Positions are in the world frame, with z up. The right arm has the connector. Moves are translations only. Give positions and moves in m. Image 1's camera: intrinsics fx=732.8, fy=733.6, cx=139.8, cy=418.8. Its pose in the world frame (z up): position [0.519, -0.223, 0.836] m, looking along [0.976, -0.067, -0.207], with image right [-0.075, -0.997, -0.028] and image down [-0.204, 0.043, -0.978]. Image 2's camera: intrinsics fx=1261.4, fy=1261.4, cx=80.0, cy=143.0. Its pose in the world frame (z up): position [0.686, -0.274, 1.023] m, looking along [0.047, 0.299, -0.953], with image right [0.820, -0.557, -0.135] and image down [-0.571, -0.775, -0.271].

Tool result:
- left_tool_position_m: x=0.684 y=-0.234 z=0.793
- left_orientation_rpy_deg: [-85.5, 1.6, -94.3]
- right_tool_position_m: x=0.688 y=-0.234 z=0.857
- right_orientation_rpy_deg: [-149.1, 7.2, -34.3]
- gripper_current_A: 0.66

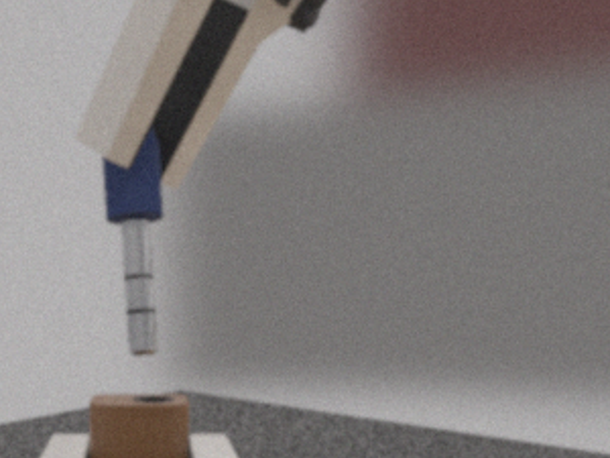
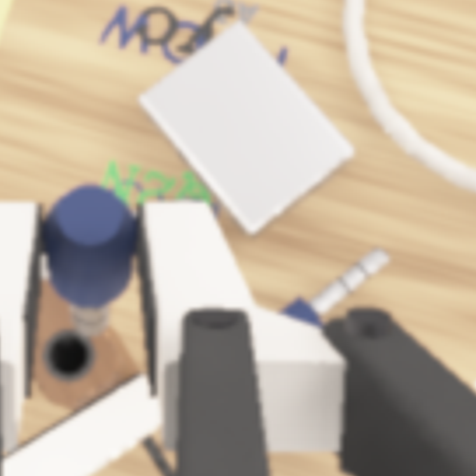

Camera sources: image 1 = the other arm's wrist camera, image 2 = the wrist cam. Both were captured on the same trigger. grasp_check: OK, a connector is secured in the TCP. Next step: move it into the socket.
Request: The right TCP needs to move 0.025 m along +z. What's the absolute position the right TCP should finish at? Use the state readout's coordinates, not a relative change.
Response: x=0.688 y=-0.234 z=0.882
